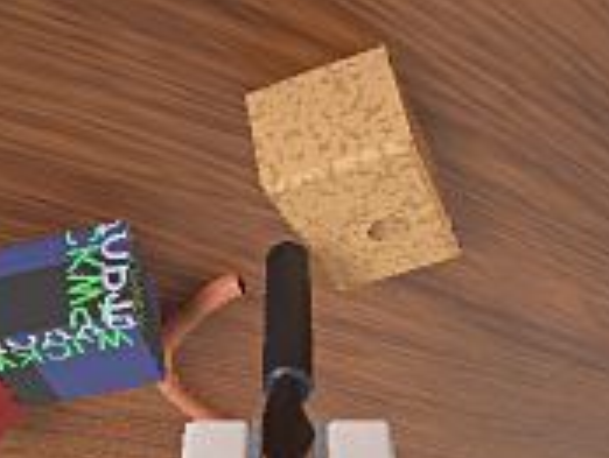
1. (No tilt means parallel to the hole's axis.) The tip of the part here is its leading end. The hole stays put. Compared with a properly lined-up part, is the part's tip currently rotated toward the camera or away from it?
The tip is rotated 26° away from the camera.

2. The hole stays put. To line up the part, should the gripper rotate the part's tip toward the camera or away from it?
Rotate the tip 26° toward the camera.

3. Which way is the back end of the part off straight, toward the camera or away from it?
Toward the camera, by 26°.

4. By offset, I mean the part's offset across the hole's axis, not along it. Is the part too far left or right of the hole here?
left

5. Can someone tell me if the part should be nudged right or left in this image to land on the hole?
It should be nudged right.

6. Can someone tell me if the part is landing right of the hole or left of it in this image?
It's landing left of it.

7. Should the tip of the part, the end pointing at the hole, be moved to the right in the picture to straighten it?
No

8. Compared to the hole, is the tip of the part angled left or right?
Right.

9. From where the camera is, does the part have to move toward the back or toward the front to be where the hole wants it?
back

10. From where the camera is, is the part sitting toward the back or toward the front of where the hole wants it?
front

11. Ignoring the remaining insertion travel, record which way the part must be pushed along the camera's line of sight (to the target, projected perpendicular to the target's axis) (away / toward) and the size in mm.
Away, 8.1 mm
